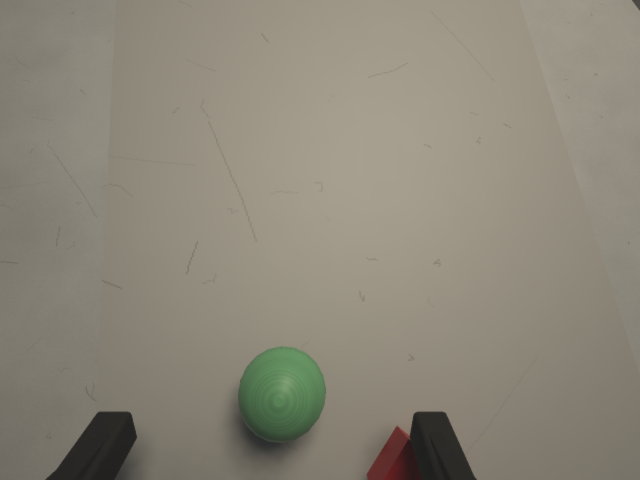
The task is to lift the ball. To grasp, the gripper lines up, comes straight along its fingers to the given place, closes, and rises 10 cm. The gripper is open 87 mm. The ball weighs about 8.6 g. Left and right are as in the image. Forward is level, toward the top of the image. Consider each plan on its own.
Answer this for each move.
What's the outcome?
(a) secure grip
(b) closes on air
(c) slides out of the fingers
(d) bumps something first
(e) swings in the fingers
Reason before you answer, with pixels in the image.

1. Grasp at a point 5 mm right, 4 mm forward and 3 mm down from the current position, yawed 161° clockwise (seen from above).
Open fingertips: (159, 460) and (413, 363)
Their height above the table: 21 mm
Way in: clear.
The fingers overlap it by 13 mm from their tips.
Width at the pads: 28 mm
Once gripped, the pads press on it about 15° from head-on.
Weight: about 8.6 g
Center of mass: (282, 391)
The pads can hold that.
Answer: a

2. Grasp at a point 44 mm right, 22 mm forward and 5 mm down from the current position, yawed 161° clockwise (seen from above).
Open fingertips: (284, 393) and (511, 308)
Their height above the table: 19 mm
Way in: a finger hits the ball at (270, 370).
Answer: d

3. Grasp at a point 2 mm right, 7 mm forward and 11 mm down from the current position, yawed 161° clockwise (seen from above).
Open fingertips: (159, 439) and (396, 351)
Their height above the table: 13 mm
Way in: clear.
The fingers overlap it by 17 mm from their tips.
Width at the pads: 29 mm
Once gripped, the pads press on it head-on.
Weight: about 8.6 g
Center of mass: (282, 391)
The pads can hold that.
Answer: a

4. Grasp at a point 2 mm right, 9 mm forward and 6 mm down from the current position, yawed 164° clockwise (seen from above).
Open fingertips: (154, 429) and (403, 353)
Their height above the table: 18 mm
Way in: clear.
The fingers overlap it by 12 mm from their tips.
Width at the pads: 28 mm
Once gripped, the pads press on it about 15° from head-on.
Weight: about 8.6 g
Center of mass: (282, 391)
The pads can hold that.
Answer: a

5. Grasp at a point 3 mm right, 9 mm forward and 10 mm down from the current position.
Open fingertips: (163, 388) and (409, 389)
Their height above the table: 13 mm
Way in: clear.
The fingers overlap it by 17 mm from their tips.
Width at the pads: 29 mm
Once gripped, the pads press on it head-on.
Weight: about 8.6 g
Center of mass: (282, 391)
The pads can hold that.
Answer: a
